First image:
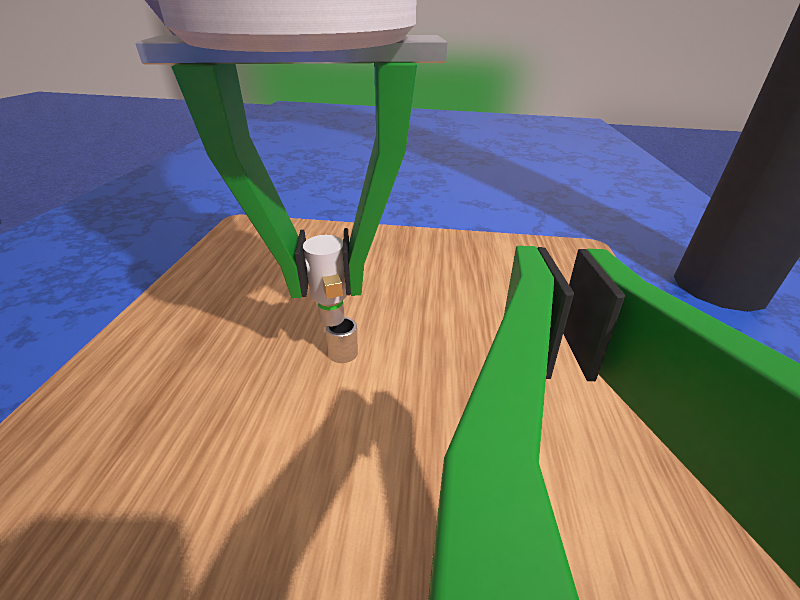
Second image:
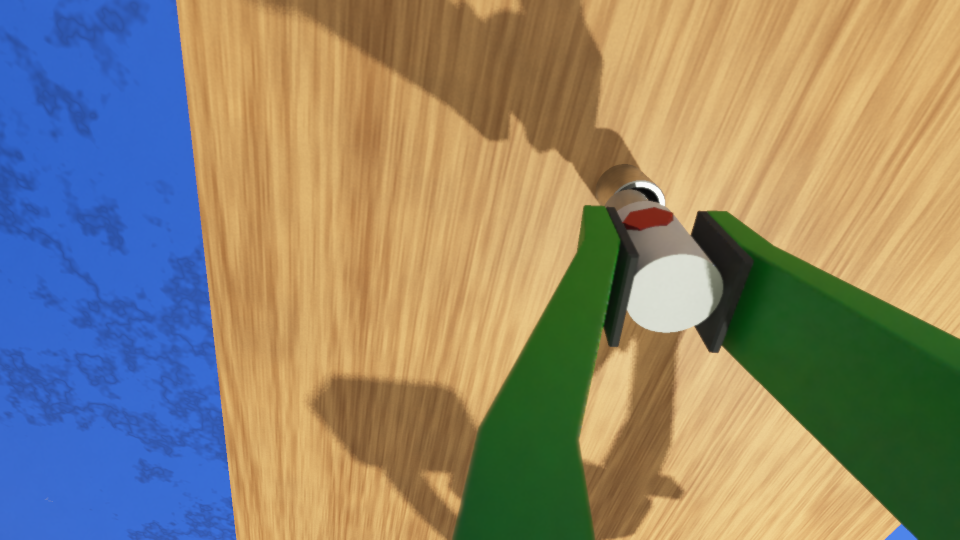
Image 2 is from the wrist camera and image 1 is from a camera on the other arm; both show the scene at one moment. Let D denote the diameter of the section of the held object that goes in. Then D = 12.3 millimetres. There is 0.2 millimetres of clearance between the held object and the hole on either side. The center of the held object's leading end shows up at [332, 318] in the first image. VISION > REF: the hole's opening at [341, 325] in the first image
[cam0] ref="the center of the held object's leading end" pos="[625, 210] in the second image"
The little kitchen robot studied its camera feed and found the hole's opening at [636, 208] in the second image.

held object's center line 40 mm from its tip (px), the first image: [323, 248]
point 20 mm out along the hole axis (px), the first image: [339, 292]
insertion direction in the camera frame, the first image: [-0.03, 0.81, 0.58]
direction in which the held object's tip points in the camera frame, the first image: [0.00, 0.78, 0.62]
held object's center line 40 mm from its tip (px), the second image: [669, 289]
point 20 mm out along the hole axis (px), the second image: [659, 236]
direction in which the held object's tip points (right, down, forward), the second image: [0.07, -0.51, 0.86]
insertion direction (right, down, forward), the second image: [0.04, -0.47, 0.88]
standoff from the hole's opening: 4 mm
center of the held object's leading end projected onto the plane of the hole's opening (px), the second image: [622, 205]
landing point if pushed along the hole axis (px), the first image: [332, 324]
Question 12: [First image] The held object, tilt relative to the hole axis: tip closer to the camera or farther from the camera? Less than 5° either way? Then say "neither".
neither
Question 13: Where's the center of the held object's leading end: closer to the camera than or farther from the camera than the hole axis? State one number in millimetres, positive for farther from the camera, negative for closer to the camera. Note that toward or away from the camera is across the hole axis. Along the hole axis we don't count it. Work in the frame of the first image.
1
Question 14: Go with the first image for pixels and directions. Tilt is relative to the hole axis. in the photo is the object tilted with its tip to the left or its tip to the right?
right
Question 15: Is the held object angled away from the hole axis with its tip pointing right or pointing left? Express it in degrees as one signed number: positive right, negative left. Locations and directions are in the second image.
2
